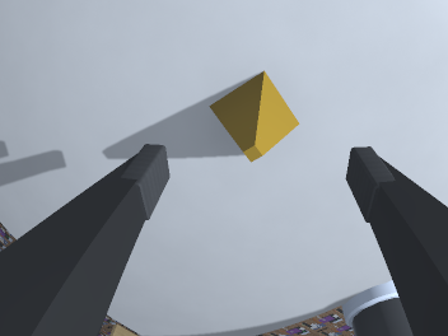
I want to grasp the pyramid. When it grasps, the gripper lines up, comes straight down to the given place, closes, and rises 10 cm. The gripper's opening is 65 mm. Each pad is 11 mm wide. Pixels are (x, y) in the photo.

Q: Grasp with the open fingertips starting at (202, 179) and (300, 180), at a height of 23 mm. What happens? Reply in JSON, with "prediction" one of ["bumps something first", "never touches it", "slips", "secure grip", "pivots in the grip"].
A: {"prediction": "never touches it"}
